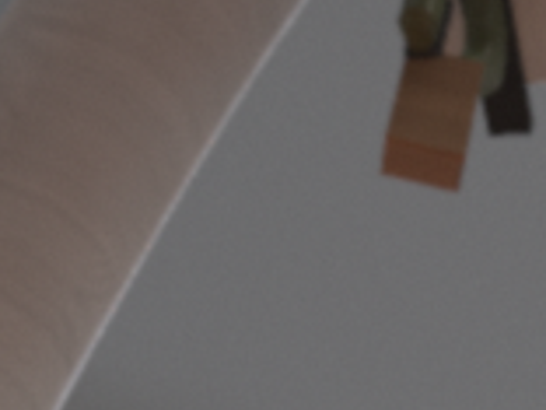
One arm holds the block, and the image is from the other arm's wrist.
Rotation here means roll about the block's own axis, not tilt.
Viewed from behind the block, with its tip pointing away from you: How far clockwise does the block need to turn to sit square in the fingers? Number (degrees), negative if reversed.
21
